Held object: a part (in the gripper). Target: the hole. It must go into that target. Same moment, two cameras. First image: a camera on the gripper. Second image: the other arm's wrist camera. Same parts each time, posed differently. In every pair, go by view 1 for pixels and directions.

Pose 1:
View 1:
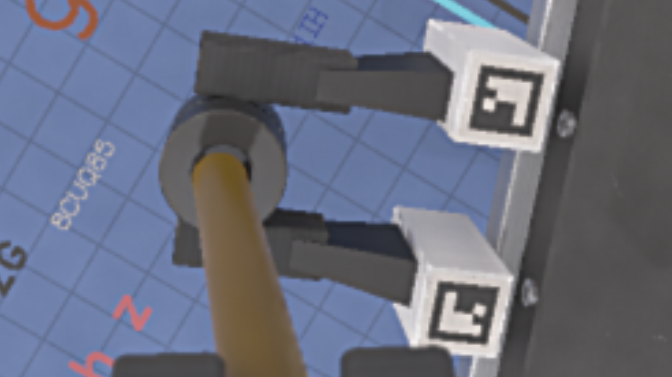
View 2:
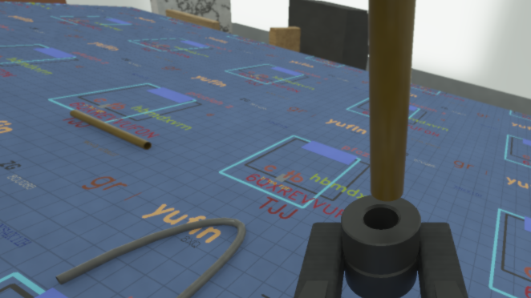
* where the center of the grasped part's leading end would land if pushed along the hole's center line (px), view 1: [221, 164]
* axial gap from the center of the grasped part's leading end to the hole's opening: 0.89 cm

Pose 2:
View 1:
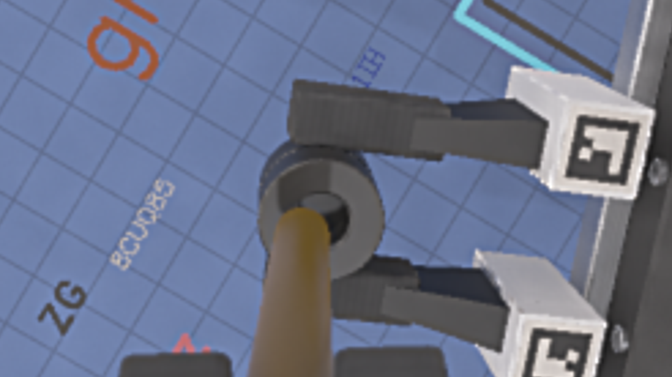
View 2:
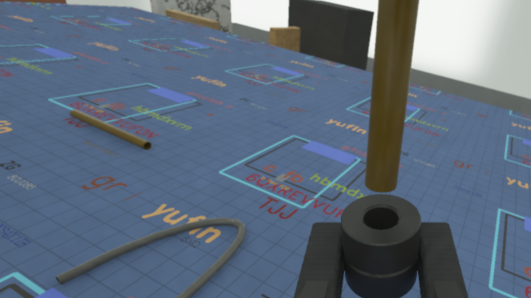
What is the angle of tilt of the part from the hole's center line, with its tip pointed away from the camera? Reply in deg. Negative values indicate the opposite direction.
5.6
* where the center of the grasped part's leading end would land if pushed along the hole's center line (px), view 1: [300, 219]
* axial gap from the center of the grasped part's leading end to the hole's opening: 0.86 cm

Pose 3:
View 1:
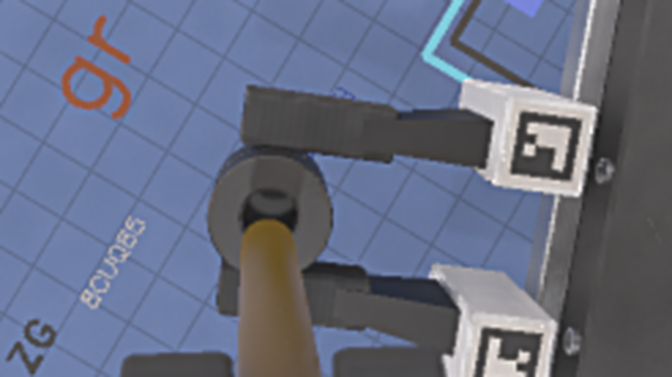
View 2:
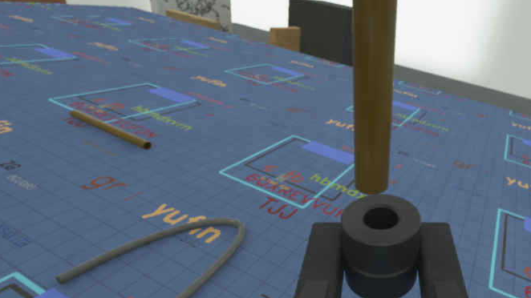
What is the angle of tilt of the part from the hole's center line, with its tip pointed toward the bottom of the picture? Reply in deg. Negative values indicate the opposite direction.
1.6
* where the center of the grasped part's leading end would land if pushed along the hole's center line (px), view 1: [268, 232]
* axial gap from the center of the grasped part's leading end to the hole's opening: 1.11 cm
